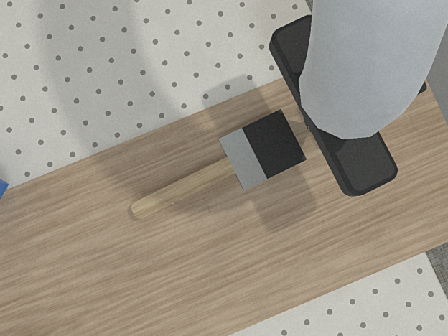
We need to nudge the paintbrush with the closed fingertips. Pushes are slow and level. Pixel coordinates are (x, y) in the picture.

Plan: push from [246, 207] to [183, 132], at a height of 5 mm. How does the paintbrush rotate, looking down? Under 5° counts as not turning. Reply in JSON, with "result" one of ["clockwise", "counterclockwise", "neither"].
{"result": "clockwise"}
